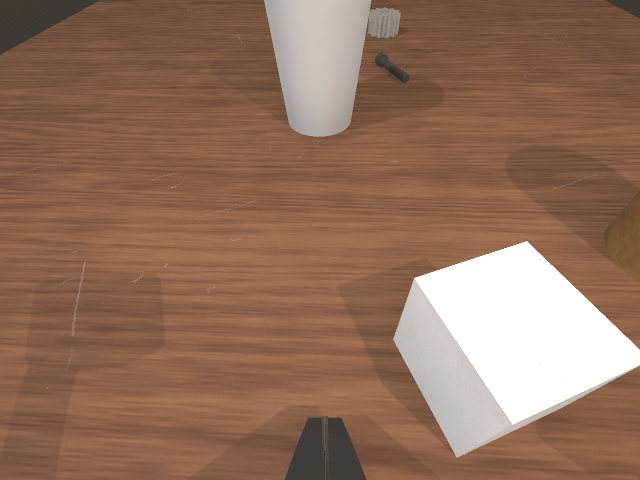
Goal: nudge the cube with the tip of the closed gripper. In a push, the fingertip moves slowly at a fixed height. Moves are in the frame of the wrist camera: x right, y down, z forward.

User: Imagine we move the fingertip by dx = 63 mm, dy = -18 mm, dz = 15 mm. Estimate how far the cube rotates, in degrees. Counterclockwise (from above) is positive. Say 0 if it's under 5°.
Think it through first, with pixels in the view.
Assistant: The push goes from (324, 424) to (479, 358).
In the view, it goes mostly right.
The center of mass is at (492, 347). Projected to the push's height, it's at (481, 359).
The push's line passes through the center of mass.
Pushing right, through the center of mass, slides it with almost no turn.
Answer: 0
